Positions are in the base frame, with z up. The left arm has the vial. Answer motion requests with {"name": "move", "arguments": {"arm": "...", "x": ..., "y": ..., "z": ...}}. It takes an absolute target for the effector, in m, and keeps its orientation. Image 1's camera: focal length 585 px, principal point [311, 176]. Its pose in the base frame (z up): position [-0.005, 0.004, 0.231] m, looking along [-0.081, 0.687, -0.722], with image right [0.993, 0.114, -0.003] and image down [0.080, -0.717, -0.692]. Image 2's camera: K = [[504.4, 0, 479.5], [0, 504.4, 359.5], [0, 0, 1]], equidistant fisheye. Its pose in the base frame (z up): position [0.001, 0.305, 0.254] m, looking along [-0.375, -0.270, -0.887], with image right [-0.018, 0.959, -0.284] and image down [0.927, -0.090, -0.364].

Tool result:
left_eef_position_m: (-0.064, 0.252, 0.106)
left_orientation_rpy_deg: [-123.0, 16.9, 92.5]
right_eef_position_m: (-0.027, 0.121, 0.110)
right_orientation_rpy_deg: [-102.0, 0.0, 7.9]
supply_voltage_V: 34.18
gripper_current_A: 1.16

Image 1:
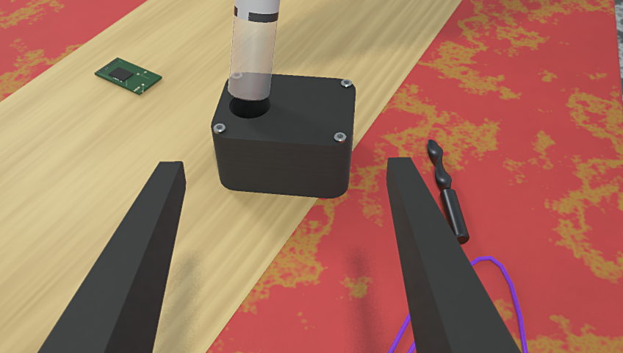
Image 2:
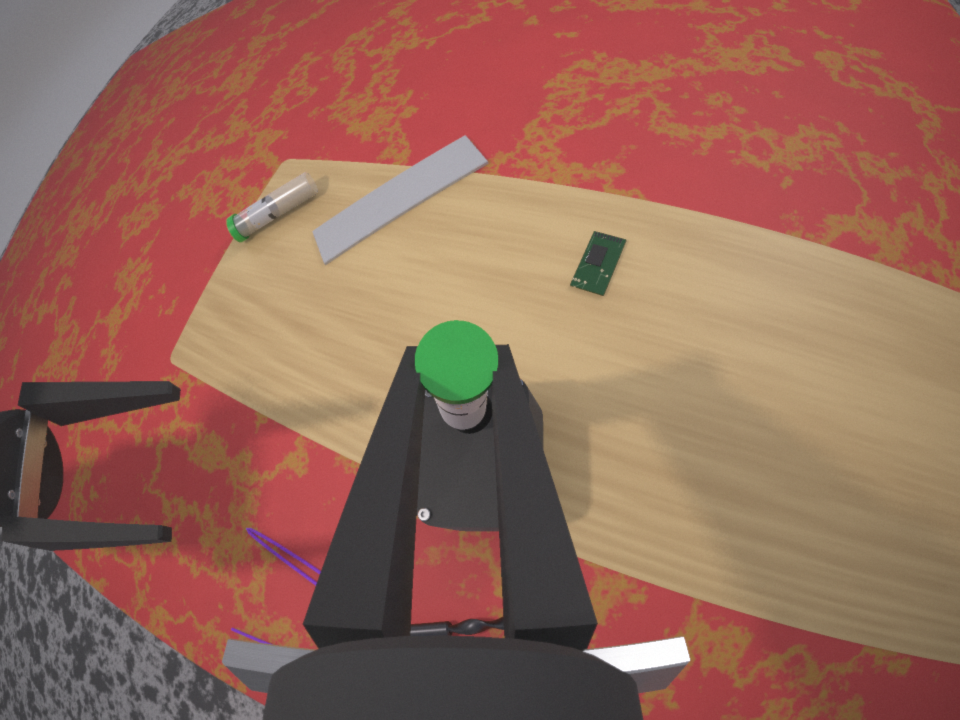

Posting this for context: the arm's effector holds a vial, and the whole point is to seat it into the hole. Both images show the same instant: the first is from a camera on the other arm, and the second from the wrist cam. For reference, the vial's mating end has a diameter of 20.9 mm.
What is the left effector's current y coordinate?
0.252
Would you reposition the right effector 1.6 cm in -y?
{"name": "move", "arguments": {"arm": "right", "x": -0.027, "y": 0.105, "z": 0.110}}
